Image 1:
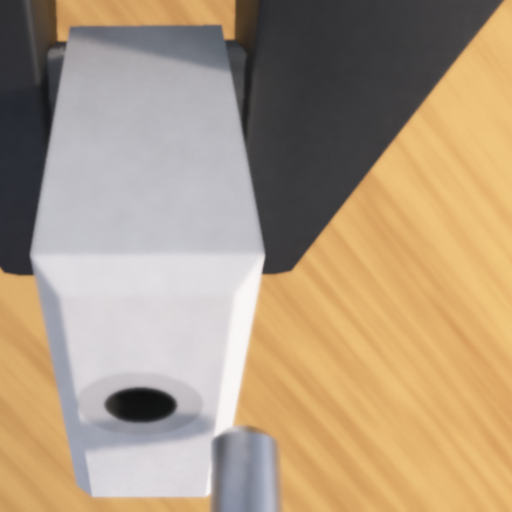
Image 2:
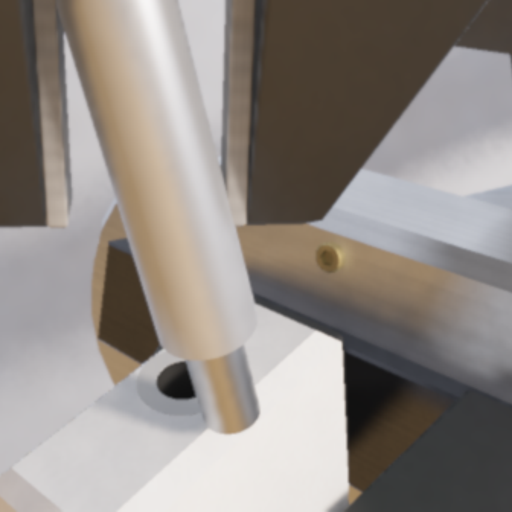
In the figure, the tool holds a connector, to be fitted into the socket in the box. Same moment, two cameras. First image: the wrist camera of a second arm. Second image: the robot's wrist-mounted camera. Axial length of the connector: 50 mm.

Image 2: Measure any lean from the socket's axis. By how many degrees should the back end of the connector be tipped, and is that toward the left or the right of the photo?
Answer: 7°, toward the right.

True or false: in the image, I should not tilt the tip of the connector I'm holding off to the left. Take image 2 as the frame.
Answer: False

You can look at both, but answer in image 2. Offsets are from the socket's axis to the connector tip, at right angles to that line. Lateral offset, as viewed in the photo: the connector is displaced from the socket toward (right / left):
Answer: Right

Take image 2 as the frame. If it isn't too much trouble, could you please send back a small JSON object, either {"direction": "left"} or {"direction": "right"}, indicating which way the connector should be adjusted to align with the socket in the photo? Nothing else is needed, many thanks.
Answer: {"direction": "left"}

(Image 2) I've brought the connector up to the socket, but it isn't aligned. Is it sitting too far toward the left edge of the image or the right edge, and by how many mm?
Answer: The right edge, 4.3 mm

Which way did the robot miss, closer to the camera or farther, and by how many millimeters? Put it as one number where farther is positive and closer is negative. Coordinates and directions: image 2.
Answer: -7.7 mm
